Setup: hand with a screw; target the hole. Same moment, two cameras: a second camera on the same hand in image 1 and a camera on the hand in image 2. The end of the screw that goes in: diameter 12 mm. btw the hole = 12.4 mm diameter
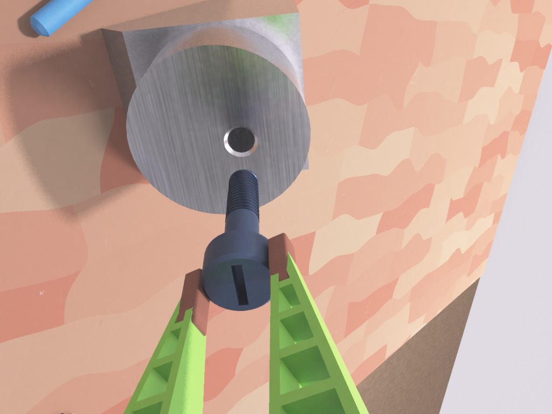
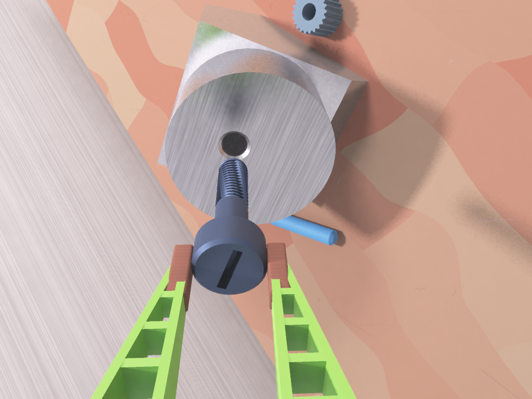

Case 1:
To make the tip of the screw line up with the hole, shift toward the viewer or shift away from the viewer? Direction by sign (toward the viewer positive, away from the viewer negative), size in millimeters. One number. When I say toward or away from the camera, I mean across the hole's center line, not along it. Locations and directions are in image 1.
3.4

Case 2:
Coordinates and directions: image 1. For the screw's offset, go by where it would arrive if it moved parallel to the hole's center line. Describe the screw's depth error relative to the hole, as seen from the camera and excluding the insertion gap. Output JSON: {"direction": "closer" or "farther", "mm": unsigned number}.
{"direction": "farther", "mm": 3.4}

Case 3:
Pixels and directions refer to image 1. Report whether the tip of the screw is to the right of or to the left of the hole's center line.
right
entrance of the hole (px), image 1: [241, 141]
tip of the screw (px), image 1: [243, 181]
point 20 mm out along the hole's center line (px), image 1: [240, 162]
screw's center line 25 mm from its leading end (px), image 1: [242, 217]
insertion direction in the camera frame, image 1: [-0.04, -0.55, 0.84]
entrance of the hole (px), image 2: [234, 146]
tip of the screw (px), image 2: [233, 170]
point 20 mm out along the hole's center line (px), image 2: [233, 166]
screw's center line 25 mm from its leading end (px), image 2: [232, 204]
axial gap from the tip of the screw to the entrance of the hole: 29.9 mm
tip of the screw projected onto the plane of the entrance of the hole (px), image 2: [234, 138]
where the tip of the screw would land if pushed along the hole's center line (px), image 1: [244, 148]

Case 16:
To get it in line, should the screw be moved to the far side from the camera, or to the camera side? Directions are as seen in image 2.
To the far side from the camera, 3.8 mm.

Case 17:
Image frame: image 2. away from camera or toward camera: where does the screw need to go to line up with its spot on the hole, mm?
away from camera, 3.8 mm
